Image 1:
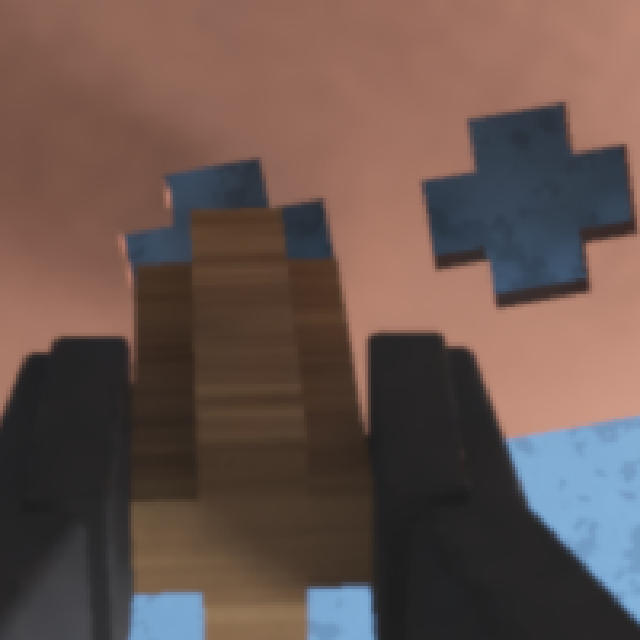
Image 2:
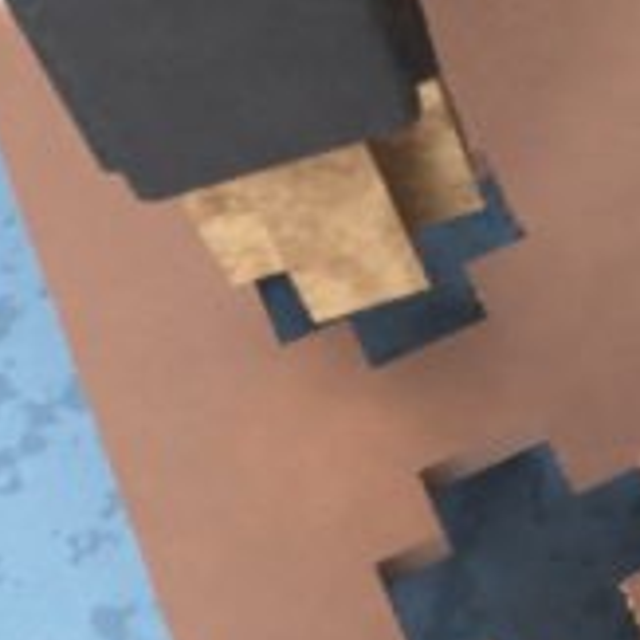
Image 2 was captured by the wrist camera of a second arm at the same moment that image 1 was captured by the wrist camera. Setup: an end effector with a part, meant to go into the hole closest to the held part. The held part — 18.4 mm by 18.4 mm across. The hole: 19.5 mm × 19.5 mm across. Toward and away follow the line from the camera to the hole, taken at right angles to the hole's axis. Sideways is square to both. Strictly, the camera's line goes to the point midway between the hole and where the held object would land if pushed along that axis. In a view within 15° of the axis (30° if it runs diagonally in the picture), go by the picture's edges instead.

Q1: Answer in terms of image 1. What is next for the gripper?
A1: Twist the part 9° counterclockwise, as seen from its rear end. Move the part 1.1 mm towards the camera. Then push it straight in.
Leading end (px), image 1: (237, 301)
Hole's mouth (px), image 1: (230, 261)
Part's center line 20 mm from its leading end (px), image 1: (244, 400)
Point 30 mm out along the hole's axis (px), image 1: (239, 400)
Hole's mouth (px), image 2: (384, 244)
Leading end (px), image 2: (348, 201)
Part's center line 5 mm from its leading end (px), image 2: (329, 162)
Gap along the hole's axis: 7.0 mm
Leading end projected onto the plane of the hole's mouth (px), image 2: (371, 254)
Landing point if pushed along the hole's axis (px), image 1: (235, 272)

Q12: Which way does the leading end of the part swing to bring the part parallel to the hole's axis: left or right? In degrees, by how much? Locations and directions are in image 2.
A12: 1° left
